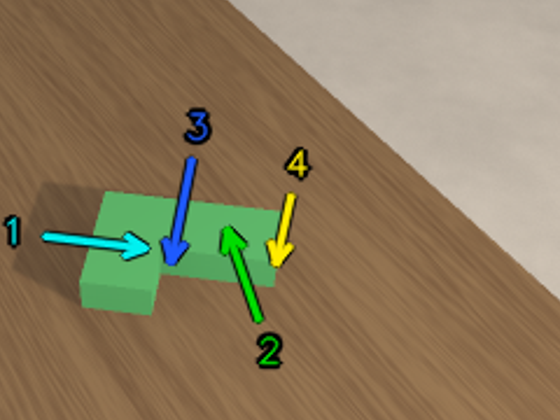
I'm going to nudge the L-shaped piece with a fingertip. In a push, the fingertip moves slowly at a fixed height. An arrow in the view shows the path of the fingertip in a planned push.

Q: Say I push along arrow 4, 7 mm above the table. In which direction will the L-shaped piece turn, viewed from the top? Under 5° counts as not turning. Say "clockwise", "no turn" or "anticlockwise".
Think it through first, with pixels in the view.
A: The push goes from (291, 196) to (276, 263).
In the view, it goes mostly down.
The center of mass is at (173, 246).
The push's line passes right of the center of mass.
Pushing down, right of the center of mass, turns it clockwise.
Answer: clockwise
